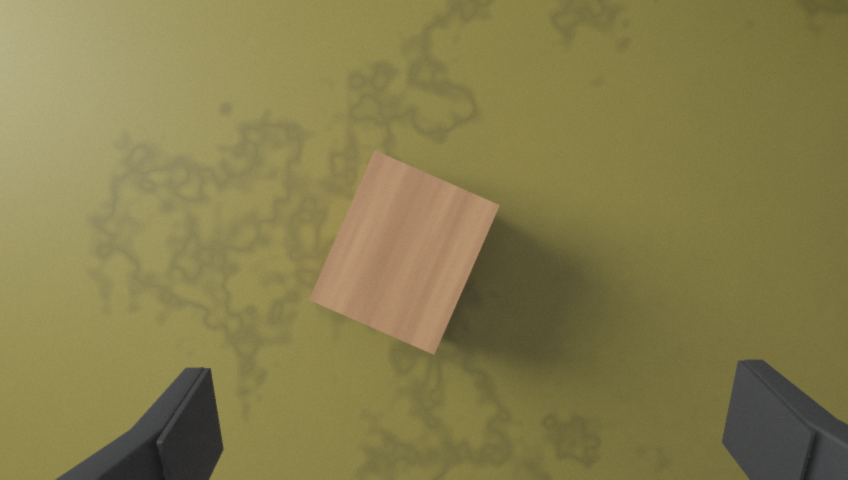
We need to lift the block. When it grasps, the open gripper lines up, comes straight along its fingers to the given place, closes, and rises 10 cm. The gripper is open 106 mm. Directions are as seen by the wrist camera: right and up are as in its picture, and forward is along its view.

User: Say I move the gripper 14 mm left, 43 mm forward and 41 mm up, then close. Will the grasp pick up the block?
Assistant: Yes.

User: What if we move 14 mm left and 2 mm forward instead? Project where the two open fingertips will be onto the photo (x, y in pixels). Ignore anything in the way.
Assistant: (156, 406) and (659, 399)
